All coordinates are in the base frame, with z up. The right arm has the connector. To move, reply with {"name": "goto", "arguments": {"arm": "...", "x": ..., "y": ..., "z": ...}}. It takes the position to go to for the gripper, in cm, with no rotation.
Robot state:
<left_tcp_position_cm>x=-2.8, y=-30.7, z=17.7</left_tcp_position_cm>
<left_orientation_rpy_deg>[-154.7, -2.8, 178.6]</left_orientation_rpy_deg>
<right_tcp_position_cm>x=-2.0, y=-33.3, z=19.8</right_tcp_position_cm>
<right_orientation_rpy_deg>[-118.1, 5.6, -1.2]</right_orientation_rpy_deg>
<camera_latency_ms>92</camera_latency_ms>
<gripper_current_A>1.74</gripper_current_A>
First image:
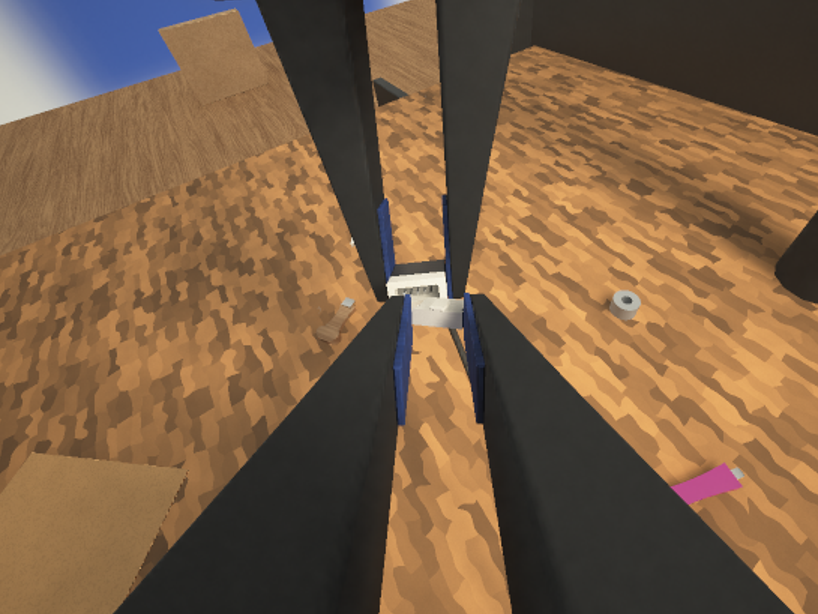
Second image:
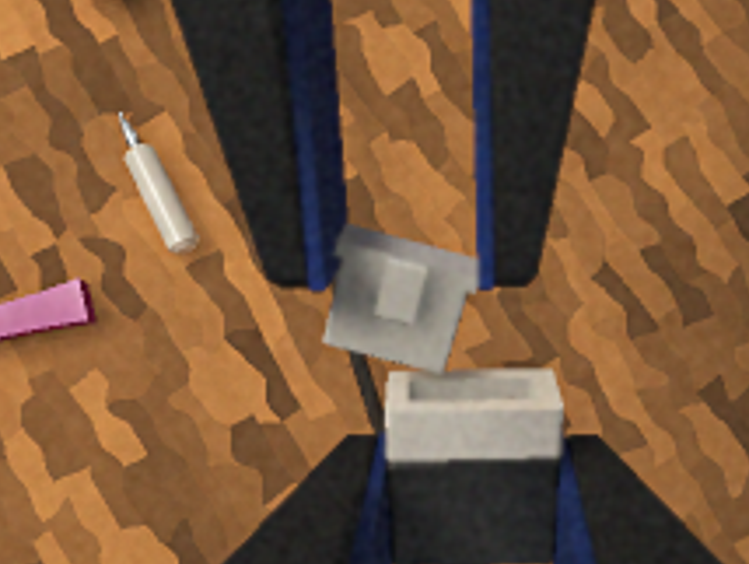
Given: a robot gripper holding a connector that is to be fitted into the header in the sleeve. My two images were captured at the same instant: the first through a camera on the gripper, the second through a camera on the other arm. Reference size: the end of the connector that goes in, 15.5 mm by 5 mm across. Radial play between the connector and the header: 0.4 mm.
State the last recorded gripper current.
1.74 A

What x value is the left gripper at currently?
-2.8 cm

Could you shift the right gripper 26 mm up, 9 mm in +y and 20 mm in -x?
{"name": "goto", "arguments": {"arm": "right", "x": -4.0, "y": -32.4, "z": 22.4}}
